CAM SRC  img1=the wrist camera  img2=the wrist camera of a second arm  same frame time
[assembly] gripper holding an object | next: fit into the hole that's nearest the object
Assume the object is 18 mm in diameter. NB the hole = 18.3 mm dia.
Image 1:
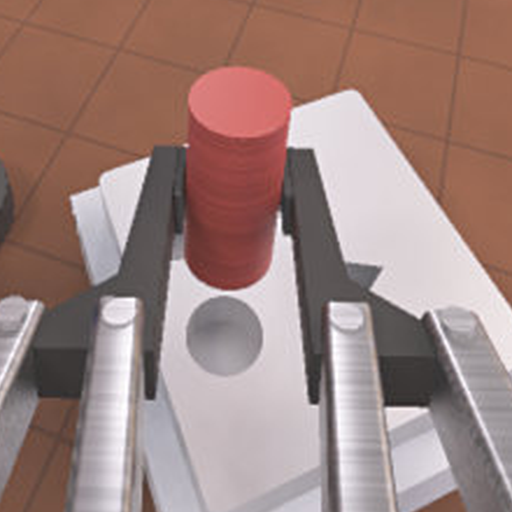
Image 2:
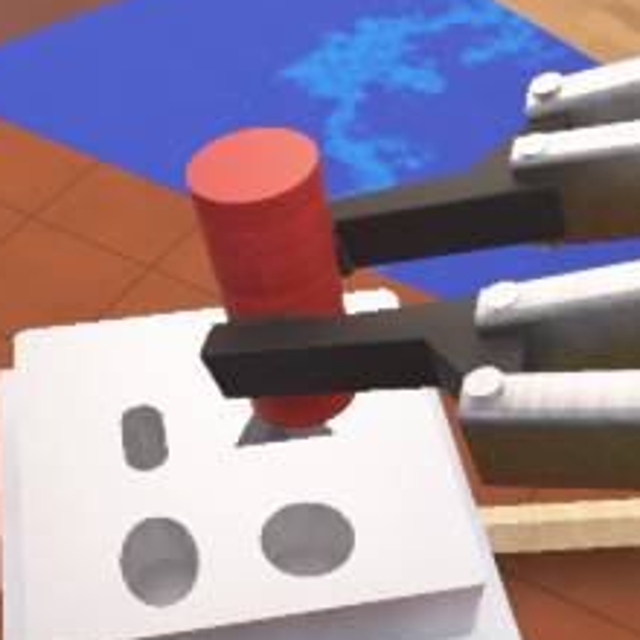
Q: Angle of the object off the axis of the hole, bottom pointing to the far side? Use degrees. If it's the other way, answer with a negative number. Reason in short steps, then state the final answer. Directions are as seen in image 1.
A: Bottom at (227, 250)
30 mm back along its center line: (236, 142)
If it were straight, that would be at (231, 165)
The difference has a component of 24.7 px to the far side
At about 4.82 px/mm, that's 24.7 / 4.82 = 5.1 mm
Its top leans asin(5.1 / 30) = 10° that way, so its bottom points to the near side
=> -10
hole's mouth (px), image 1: (224, 334)
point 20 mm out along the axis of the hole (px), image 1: (226, 295)
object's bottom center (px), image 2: (303, 390)
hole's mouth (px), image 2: (307, 538)
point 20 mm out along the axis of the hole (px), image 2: (305, 469)
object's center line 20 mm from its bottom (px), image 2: (280, 287)
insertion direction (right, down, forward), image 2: [-0.04, 0.57, 0.82]
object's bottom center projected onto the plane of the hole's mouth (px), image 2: (307, 538)
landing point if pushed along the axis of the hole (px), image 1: (224, 334)
